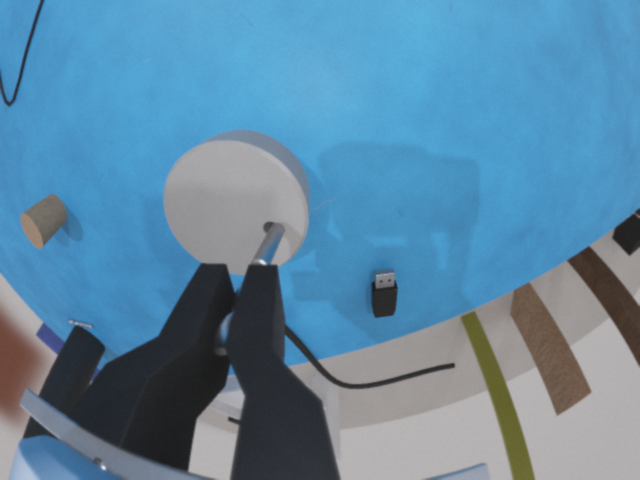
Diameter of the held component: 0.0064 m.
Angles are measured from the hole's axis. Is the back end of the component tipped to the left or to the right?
left
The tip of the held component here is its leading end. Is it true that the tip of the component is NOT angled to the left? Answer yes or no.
yes
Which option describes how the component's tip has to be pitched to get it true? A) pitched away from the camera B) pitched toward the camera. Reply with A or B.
B
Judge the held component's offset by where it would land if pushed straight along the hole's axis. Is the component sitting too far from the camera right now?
No
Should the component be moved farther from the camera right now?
Yes
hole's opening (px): [270, 229]
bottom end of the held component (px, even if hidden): [278, 228]
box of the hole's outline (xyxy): [263, 222, 278, 235]
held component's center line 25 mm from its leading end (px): [261, 261]
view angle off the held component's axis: 32 degrees
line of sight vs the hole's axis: 35 degrees
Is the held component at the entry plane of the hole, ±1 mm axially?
no
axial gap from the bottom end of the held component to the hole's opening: 0.33 cm
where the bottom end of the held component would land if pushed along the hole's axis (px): [279, 224]
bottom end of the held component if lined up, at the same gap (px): [269, 233]
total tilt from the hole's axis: 7 degrees
